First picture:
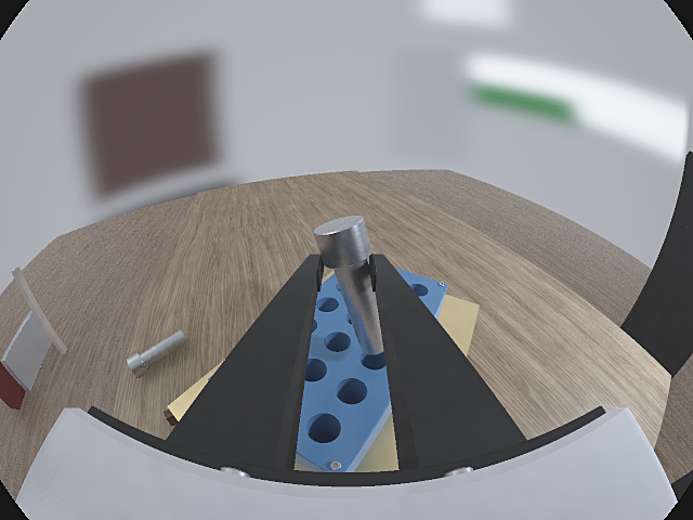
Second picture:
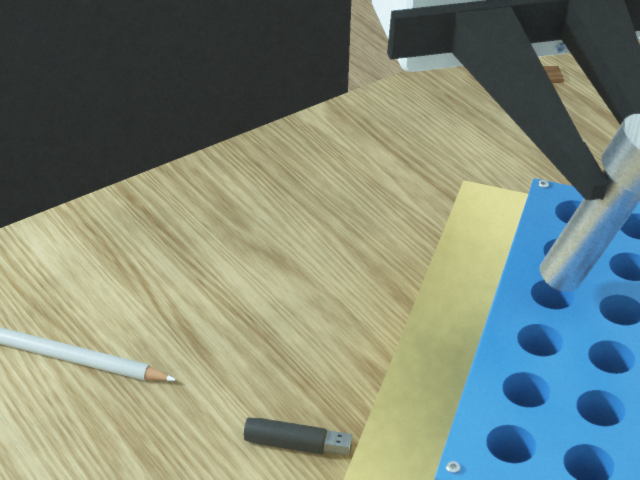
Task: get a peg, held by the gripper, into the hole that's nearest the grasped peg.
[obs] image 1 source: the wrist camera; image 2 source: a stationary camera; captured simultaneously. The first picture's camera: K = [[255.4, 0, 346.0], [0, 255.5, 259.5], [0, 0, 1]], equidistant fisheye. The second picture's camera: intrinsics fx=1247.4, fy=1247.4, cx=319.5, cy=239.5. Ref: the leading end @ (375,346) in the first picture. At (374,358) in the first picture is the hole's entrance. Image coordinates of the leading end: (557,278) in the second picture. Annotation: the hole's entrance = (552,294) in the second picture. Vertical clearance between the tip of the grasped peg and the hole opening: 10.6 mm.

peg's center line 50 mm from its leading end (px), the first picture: (354,279)
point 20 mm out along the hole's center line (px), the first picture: (376,338)
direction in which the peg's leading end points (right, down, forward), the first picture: [0.28, 0.89, 0.36]
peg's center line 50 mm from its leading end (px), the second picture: (614,195)
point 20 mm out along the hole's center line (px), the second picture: (559,258)
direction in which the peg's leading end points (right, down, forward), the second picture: [-0.32, 0.67, 0.67]
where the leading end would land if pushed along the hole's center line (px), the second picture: (554,296)
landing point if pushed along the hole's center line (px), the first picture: (374,356)

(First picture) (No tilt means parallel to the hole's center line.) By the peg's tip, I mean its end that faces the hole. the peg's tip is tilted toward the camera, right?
yes

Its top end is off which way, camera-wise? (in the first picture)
Away from the camera.

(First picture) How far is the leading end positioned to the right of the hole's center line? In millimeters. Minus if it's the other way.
-0.3

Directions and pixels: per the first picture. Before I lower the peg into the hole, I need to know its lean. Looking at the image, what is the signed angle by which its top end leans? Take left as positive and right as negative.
17°

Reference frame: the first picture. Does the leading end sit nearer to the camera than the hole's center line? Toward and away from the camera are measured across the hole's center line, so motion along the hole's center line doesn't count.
no

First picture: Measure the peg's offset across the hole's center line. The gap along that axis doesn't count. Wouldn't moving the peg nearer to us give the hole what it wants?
Yes
